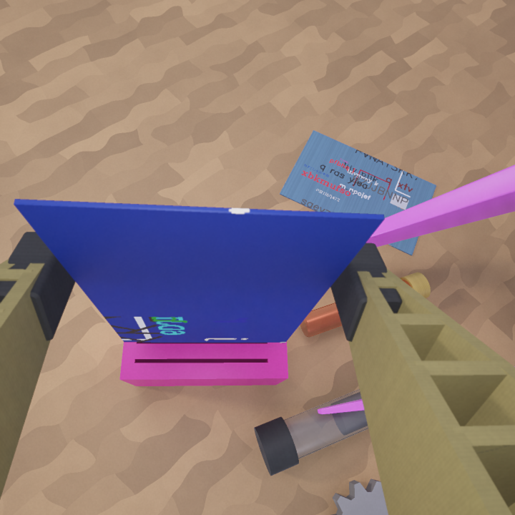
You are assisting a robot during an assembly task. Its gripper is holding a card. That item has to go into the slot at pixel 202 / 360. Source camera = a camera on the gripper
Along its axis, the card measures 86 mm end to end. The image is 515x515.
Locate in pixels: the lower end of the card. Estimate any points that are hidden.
(206, 341)

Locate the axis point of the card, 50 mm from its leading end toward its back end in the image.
(207, 291)

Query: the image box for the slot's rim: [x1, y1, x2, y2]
[136, 358, 266, 363]

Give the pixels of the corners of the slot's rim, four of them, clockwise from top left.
(136, 358), (266, 358), (266, 362), (136, 363)

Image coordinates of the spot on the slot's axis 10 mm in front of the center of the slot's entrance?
(201, 357)

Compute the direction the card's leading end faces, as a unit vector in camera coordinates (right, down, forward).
[-0.12, 0.41, 0.90]

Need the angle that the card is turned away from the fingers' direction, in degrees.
64 deg

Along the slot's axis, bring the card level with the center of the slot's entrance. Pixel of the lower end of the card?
(208, 355)

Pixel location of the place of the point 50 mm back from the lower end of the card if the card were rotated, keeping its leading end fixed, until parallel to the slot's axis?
(202, 302)

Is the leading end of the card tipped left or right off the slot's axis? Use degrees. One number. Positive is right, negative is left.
-1

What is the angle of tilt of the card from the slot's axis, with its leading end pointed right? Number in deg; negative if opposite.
-1

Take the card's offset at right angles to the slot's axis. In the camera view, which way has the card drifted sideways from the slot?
To the right

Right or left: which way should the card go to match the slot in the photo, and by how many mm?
Left, 2.3 mm

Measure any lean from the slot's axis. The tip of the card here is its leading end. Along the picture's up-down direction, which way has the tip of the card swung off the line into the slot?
Downward

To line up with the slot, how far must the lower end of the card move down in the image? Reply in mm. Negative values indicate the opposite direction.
+2.0

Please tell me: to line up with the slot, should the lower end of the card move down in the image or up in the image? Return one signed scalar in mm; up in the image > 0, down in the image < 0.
-2.0

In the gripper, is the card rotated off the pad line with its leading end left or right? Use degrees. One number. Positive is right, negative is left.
0

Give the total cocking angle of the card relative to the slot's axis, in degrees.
3 deg
